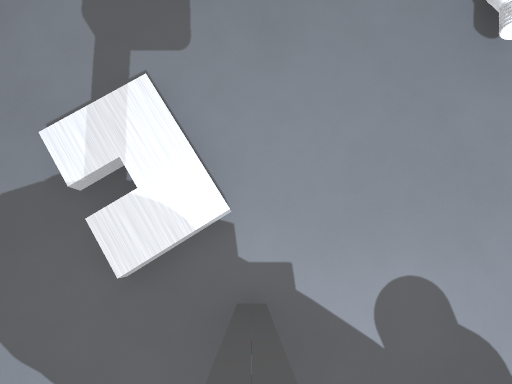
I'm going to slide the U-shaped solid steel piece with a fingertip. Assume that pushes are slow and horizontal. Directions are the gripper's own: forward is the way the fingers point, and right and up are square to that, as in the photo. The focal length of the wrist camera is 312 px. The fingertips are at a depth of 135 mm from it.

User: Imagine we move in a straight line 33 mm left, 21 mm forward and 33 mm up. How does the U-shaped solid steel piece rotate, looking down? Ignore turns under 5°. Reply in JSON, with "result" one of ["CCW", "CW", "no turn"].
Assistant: {"result": "no turn"}

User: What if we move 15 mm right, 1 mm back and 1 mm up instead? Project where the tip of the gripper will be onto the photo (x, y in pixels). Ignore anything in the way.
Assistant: [286, 311]
